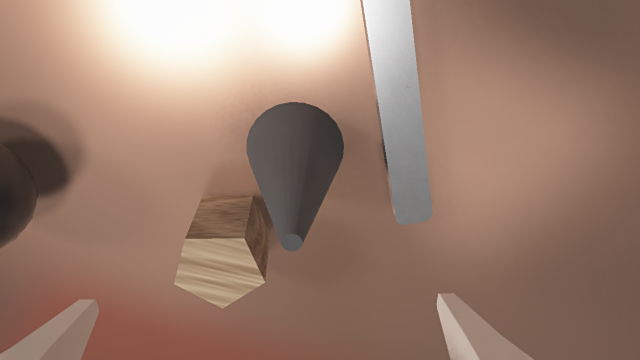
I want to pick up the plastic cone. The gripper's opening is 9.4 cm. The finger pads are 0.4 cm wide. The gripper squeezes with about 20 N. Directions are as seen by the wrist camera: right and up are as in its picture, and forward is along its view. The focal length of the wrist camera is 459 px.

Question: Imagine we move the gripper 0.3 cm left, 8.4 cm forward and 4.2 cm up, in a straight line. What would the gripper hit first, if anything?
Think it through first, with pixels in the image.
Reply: Path of the gripper's tip: (269, 301) to (282, 161)
Height above the table: 11.9 cm to 2.5 cm
After 7.8 cm, the body of the gripper hits the plastic cone at (290, 251).
Answer: The plastic cone

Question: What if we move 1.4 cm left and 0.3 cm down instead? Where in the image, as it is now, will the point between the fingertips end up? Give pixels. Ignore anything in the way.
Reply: (218, 313)
